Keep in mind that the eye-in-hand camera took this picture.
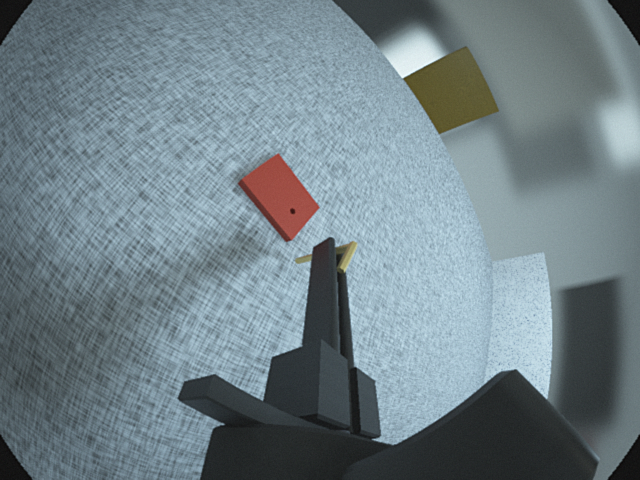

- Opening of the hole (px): (292, 211)
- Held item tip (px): (297, 261)
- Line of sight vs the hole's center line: 39.0°
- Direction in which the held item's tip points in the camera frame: [-0.67, 0.22, 0.71]
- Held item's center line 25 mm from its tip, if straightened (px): (317, 257)
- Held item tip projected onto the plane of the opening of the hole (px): (295, 261)
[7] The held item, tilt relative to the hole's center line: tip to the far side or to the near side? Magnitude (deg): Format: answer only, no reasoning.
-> 2.2° to the near side
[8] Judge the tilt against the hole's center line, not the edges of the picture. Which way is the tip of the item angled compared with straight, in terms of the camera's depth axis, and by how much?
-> Toward the camera, 2.2°
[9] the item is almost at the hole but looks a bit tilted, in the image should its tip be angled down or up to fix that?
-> its tip should be angled up.
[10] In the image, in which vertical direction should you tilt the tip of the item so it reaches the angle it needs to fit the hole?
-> Up
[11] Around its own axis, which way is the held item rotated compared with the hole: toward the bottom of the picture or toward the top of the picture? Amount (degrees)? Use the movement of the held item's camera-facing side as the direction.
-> Unclear from this view: probably between 4.0° up and 44.0° down. A closer look or another angle would help.
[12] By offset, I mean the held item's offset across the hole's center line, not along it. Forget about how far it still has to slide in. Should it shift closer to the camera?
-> No
